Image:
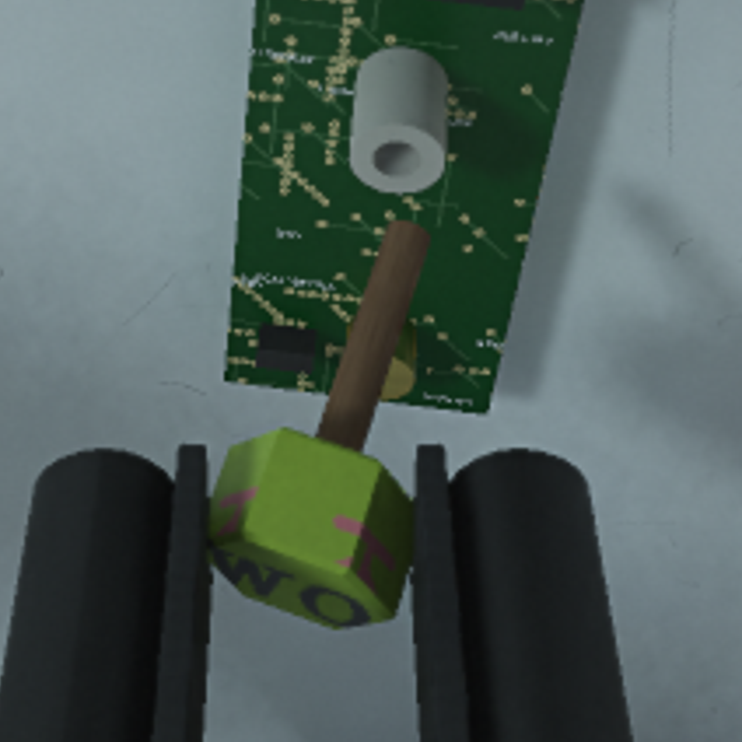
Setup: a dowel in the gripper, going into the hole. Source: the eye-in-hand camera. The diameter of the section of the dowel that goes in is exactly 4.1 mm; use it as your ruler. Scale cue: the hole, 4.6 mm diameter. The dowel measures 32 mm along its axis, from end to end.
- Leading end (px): (409, 233)
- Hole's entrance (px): (396, 159)
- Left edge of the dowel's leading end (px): (387, 226)
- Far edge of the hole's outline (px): (396, 177)
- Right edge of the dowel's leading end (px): (430, 239)
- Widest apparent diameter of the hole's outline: 50 px
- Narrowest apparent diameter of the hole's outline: 35 px
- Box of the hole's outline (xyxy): [372, 141, 421, 177]
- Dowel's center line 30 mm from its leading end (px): (299, 562)
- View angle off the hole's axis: 46°
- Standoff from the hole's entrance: 7.8 mm
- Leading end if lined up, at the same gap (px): (392, 223)
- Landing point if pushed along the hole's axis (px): (412, 169)
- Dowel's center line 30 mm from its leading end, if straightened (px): (392, 540)
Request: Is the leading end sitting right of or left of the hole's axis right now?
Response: Right
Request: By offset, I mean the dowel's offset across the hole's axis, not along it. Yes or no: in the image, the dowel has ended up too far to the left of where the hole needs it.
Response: No
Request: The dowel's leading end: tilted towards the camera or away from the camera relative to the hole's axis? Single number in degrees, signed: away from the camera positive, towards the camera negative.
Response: -13
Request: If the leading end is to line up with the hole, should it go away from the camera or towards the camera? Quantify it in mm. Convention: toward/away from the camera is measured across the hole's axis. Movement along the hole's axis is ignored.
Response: Towards, 1.1 mm
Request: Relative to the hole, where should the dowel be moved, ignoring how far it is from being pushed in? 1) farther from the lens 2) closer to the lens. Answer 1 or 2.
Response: 2
